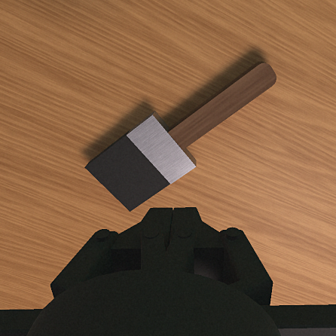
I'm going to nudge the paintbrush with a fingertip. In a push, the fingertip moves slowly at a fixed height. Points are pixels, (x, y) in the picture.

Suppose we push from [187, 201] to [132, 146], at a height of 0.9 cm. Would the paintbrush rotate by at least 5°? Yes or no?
Yes
